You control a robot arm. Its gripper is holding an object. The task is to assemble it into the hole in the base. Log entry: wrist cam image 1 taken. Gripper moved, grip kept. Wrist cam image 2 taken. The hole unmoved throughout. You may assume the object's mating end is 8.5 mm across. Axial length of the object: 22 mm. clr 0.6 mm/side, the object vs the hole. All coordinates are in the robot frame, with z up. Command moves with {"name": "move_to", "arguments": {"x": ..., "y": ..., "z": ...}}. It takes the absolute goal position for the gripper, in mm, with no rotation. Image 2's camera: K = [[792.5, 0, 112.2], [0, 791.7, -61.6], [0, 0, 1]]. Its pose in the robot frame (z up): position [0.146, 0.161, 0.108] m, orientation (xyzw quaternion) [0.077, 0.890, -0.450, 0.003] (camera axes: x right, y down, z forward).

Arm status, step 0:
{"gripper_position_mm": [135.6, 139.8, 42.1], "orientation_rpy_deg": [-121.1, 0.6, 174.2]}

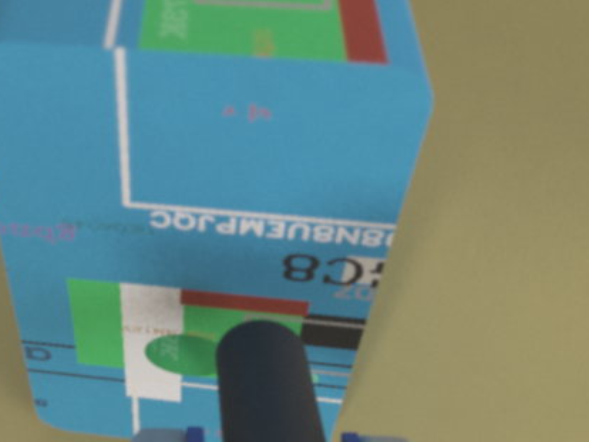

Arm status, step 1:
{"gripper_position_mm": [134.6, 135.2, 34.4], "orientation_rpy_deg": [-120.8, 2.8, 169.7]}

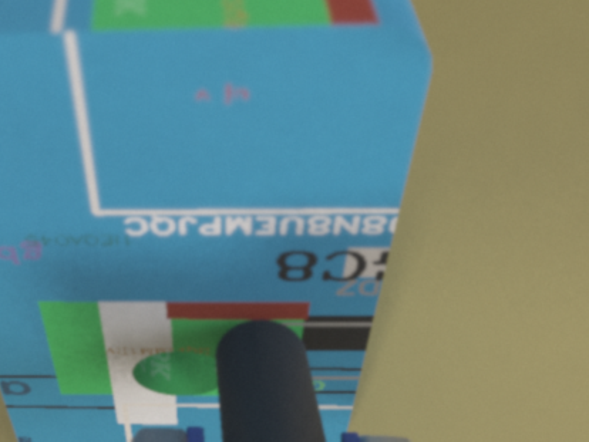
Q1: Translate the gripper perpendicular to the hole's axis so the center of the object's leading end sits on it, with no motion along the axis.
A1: {"name": "move_to", "arguments": {"x": 142.1, "y": 133.8, "z": 27.1}}

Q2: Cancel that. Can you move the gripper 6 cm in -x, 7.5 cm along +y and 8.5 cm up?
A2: {"name": "move_to", "arguments": {"x": 74.6, "y": 210.2, "z": 119.4}}

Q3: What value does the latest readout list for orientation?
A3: [-120.8, 2.8, 169.7]

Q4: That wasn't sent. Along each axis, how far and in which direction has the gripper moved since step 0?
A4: [-1.0, -4.6, -7.7]

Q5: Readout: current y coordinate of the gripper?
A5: 135.2
